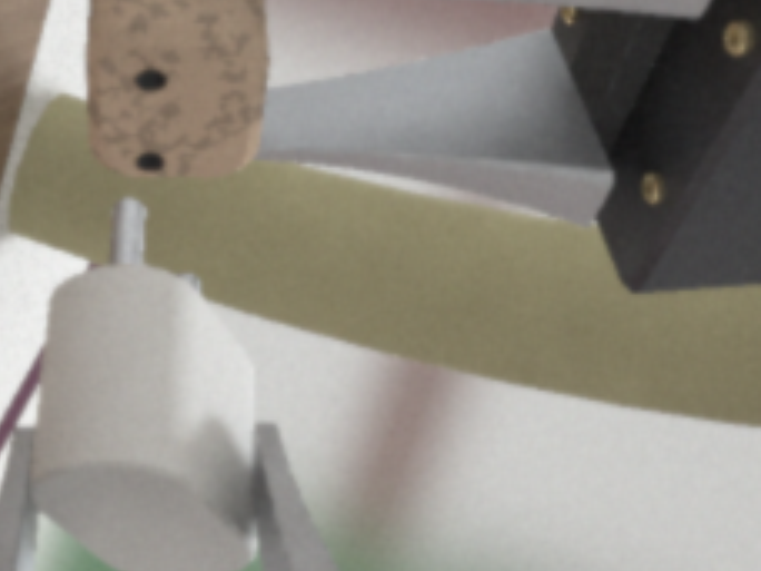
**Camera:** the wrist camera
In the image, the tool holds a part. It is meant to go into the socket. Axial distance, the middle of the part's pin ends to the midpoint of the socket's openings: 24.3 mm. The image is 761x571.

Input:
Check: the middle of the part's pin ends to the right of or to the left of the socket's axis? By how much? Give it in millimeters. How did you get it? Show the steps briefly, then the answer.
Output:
Tip at (158, 244), socket at (150, 123)
Gap along the axis ≈ 24.3 mm
Pushed straight in, it lands at (159, 116)
Its miss has a component of 8.4 px to the right
Scale that way ≈ 6.44 px/mm
Offset = 8.4 / 6.44 = 1.3 mm
So: 1.3 mm right
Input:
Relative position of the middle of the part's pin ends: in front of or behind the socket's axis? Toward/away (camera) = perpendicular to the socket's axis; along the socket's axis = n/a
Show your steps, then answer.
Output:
Tip at (158, 244), socket at (150, 123)
Gap along the axis ≈ 24.3 mm
Pushed straight in, it lands at (159, 116)
Its miss has a component of 6.4 px toward the viewer
Scale that way ≈ 4.32 px/mm
Offset = 6.4 / 4.32 = 1.5 mm
So: in front
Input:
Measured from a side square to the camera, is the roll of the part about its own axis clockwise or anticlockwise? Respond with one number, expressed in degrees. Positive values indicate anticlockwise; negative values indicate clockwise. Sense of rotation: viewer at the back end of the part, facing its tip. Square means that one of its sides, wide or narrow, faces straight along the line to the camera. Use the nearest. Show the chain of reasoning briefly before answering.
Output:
Across its tip, its midline runs from (145, 247) to (171, 240)
Square to the camera, that would run from (143, 243) to (173, 244)
So it's rolled about 26° anticlockwise
So: 26
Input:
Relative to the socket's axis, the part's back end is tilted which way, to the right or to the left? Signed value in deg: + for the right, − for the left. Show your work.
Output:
Tip at (158, 244)
30 mm back along its center line: (150, 436)
If it were straight, that would be at (157, 437)
The difference has a component of 6.9 px to the left
At about 7.92 px/mm, that's 6.9 / 7.92 = 0.9 mm
Its back end leans asin(0.9 / 30) = 2° that way, so its tip points to the right
So: -2
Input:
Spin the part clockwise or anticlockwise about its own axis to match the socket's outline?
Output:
clockwise
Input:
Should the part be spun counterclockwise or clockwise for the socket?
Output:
Clockwise
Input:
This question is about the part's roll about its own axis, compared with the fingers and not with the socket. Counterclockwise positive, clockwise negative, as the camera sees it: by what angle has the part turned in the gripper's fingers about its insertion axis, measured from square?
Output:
26°
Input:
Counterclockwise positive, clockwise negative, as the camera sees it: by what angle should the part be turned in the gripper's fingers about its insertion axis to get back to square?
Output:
-26°
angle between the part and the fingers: 29 deg
